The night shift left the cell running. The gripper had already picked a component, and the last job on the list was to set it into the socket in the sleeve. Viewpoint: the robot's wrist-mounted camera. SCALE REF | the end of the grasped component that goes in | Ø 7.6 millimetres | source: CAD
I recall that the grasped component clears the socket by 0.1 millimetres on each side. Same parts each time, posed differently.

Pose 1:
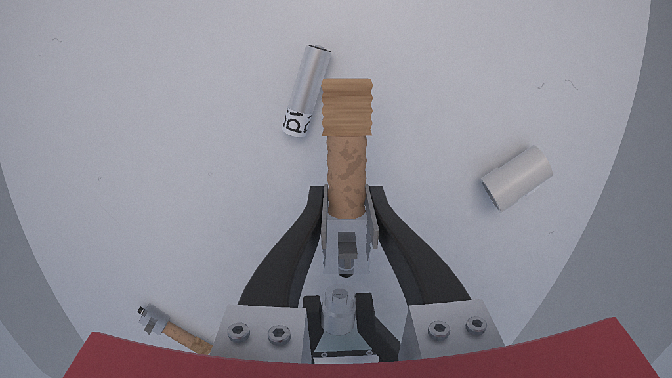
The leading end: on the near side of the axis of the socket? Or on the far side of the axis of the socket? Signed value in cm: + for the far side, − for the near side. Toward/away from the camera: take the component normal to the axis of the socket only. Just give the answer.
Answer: 0.02
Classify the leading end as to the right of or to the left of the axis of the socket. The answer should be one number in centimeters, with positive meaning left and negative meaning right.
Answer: -0.19
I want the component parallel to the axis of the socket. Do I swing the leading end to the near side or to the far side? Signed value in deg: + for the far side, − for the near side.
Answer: 0.4
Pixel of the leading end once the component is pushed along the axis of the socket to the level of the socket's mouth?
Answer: (344, 293)

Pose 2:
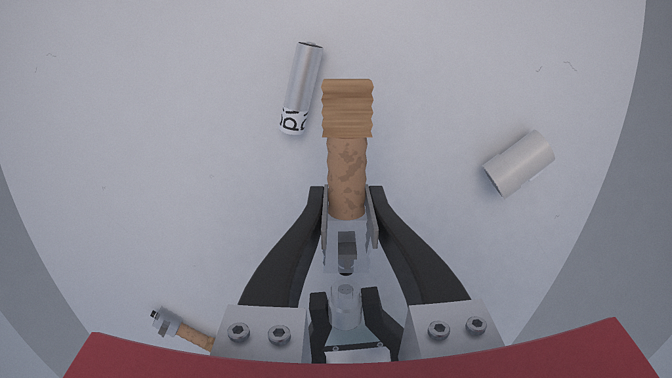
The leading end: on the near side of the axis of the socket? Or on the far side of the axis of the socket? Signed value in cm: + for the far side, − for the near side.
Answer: 0.00
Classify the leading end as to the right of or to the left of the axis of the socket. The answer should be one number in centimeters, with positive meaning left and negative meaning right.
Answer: 0.00
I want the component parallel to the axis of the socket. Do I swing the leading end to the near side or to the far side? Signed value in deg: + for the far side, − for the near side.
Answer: 0.0
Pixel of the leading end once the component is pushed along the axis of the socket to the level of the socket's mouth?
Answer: (345, 288)

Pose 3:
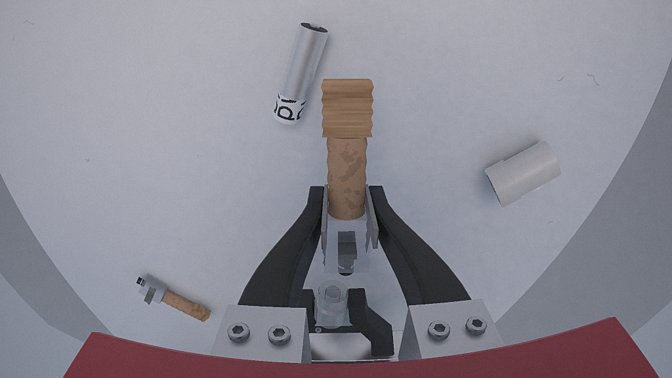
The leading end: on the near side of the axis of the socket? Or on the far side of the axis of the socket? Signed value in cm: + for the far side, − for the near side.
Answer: 0.37
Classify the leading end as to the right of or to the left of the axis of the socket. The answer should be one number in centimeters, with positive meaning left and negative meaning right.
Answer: -0.49
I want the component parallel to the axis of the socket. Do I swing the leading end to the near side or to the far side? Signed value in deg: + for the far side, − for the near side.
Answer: 9.2
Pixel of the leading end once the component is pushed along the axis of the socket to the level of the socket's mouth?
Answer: (343, 286)

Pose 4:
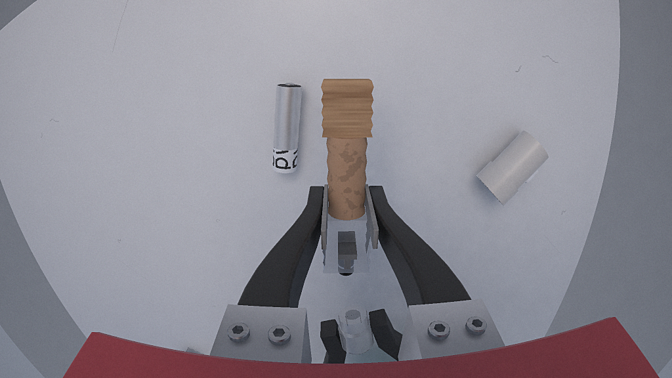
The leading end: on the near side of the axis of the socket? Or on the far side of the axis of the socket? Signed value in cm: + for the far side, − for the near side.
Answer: 0.30
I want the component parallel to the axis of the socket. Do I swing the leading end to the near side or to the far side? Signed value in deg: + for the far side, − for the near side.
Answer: -5.2
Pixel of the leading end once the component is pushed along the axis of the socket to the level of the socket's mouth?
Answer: (352, 310)

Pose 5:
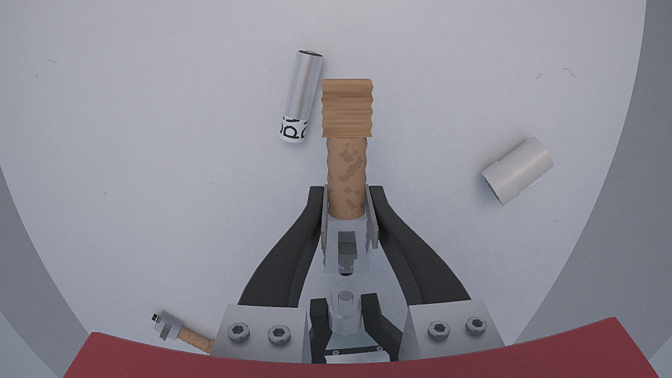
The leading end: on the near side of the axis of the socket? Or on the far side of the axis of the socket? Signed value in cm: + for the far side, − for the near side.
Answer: 0.00
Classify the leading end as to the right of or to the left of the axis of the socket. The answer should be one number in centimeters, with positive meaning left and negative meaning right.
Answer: 0.00
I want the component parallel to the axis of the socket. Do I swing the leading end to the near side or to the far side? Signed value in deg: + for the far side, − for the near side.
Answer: 0.2
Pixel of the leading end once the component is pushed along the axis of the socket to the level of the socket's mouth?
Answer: (345, 295)

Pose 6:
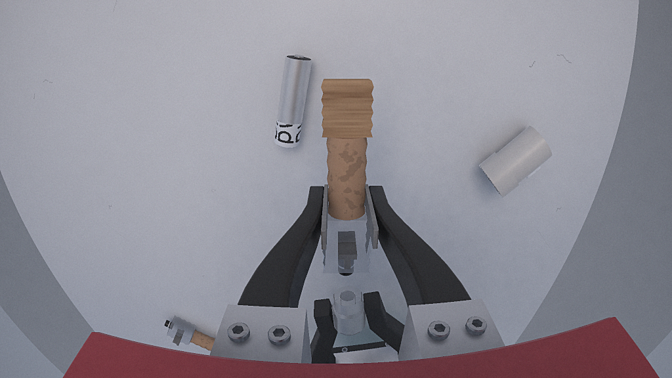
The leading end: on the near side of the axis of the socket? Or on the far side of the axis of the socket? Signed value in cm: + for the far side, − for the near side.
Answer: -0.13
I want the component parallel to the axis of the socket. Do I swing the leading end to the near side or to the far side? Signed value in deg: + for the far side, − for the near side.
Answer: 1.0
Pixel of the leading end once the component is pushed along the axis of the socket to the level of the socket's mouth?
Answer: (347, 297)

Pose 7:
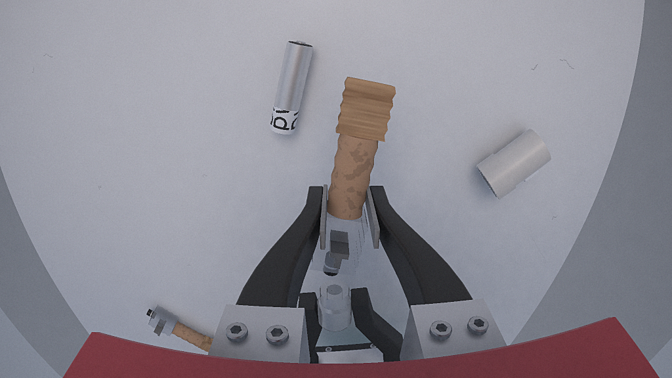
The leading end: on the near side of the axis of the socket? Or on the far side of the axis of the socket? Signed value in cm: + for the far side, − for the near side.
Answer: 0.01
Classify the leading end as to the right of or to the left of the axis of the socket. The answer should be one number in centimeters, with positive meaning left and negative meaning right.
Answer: 0.18
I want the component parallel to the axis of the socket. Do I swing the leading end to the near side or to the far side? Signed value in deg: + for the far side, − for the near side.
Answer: 1.4
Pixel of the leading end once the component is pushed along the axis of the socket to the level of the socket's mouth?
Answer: (331, 289)

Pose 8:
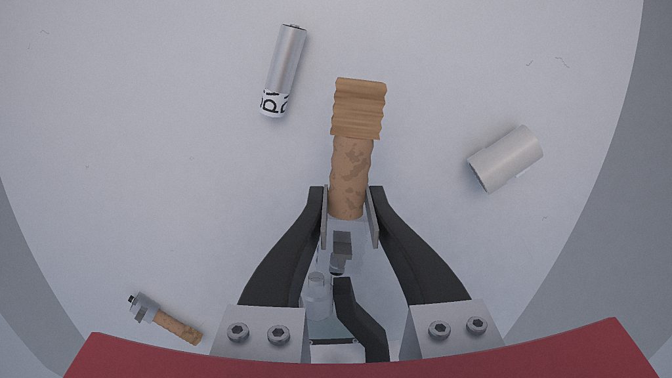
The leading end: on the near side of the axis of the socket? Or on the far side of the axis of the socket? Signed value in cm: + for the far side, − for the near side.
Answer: 0.09
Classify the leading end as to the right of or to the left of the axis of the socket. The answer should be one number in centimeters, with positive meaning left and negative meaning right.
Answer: -0.97
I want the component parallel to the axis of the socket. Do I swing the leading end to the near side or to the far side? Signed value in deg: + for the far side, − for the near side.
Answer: 0.2
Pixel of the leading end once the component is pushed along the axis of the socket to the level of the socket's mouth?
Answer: (336, 276)
